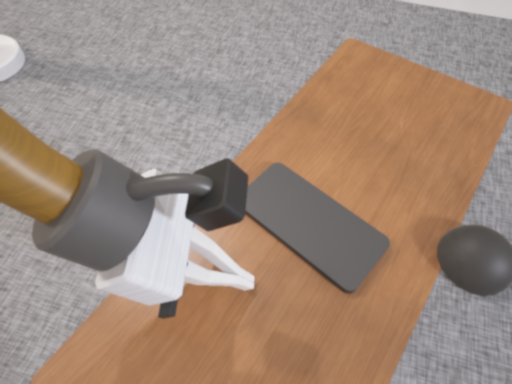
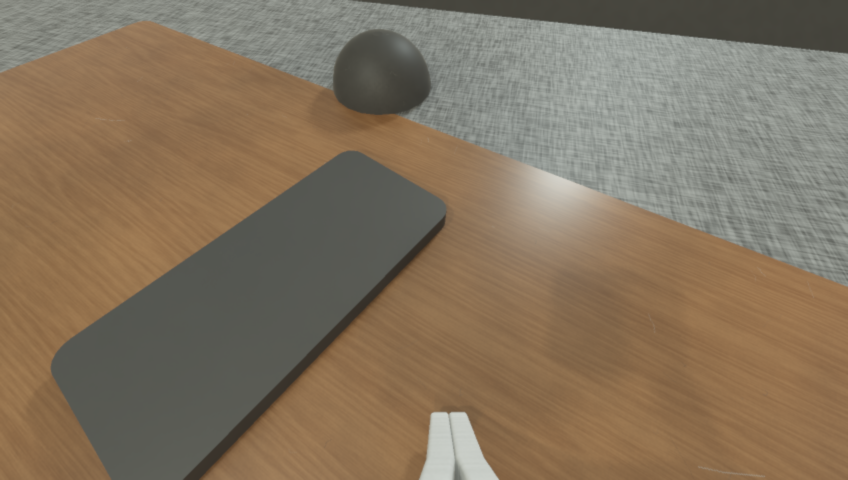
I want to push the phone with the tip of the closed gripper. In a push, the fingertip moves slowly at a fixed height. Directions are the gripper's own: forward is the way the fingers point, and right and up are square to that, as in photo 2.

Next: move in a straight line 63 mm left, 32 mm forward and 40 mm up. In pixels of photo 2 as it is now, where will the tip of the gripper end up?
(299, 295)

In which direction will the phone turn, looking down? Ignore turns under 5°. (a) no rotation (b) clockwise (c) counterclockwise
a
